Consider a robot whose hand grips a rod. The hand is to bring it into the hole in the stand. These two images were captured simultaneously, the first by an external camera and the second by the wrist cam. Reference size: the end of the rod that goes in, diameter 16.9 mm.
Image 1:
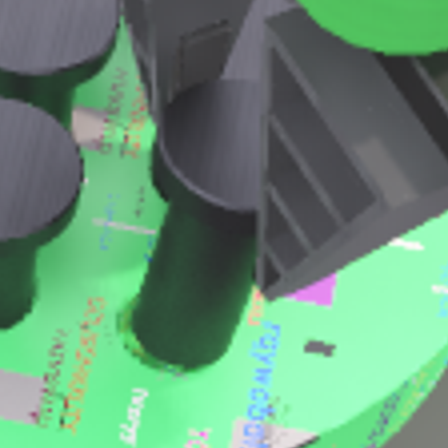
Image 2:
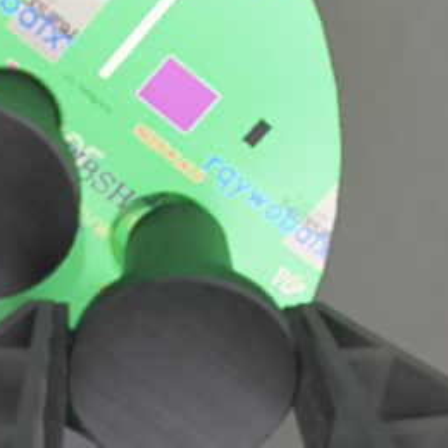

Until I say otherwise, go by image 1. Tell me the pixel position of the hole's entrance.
[174, 325]
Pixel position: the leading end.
[181, 327]
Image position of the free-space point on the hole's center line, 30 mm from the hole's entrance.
[207, 206]
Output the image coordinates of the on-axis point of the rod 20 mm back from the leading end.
[213, 241]
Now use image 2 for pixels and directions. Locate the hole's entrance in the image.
[163, 243]
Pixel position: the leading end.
[177, 251]
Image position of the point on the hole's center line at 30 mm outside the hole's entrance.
[173, 351]
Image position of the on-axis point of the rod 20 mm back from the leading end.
[179, 305]
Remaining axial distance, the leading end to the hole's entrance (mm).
2.2 mm
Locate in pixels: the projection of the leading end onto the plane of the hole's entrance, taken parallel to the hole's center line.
[176, 244]
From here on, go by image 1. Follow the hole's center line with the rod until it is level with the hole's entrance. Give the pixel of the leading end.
[179, 335]
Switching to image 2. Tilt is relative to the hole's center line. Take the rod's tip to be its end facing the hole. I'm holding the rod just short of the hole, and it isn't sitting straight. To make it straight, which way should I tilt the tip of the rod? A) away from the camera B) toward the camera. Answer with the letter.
B
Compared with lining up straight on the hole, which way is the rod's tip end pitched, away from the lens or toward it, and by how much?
Away from the lens, 7°
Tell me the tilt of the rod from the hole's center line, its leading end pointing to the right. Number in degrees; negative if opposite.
+2
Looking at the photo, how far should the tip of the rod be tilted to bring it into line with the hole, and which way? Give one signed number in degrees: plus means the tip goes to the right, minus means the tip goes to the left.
-2°
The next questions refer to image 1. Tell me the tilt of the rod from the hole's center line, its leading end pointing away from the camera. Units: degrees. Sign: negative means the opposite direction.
-6
